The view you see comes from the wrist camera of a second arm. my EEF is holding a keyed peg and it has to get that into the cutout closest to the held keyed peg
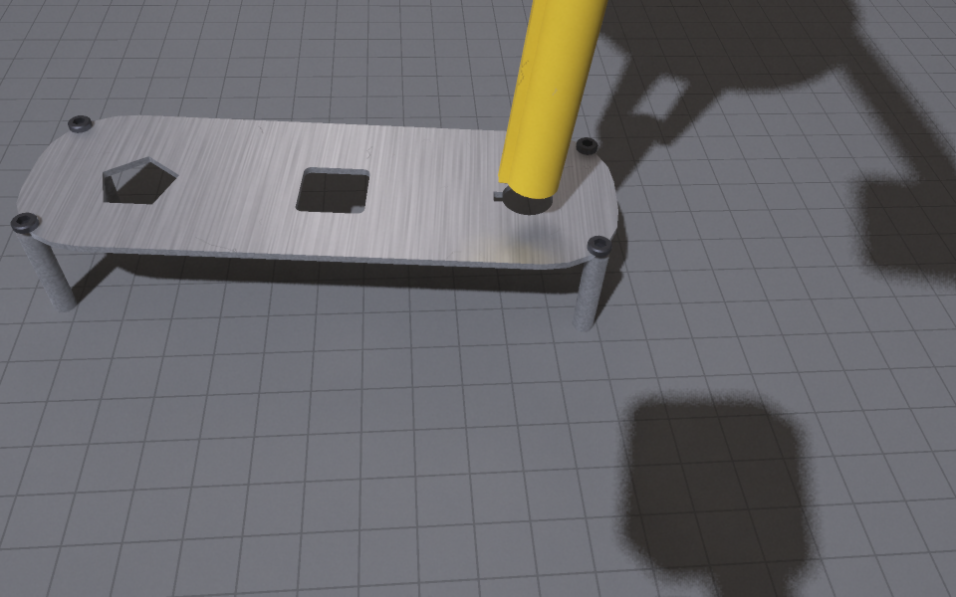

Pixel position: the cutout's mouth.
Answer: [527, 197]
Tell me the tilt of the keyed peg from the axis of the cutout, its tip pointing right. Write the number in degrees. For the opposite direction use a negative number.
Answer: -5
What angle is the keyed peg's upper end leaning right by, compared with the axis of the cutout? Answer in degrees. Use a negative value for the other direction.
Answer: 5
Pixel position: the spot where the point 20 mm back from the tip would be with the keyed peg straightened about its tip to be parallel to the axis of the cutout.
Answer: [541, 105]
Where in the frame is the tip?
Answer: [532, 183]
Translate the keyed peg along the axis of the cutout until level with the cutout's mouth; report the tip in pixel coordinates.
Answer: [528, 212]
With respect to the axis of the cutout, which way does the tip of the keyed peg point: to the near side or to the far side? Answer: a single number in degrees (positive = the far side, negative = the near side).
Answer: -5
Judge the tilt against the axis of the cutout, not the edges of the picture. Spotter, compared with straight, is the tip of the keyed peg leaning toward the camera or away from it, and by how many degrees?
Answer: Toward the camera, 5°
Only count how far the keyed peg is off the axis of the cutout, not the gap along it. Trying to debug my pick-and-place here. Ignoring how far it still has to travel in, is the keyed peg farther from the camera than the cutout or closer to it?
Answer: Closer
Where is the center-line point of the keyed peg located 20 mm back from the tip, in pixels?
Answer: [551, 102]
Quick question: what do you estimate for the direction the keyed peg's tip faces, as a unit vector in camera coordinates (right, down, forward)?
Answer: [-0.15, 0.71, 0.69]
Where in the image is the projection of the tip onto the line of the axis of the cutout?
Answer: [530, 168]
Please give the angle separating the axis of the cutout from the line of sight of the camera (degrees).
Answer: 49
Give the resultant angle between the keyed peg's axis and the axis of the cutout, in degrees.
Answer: 7
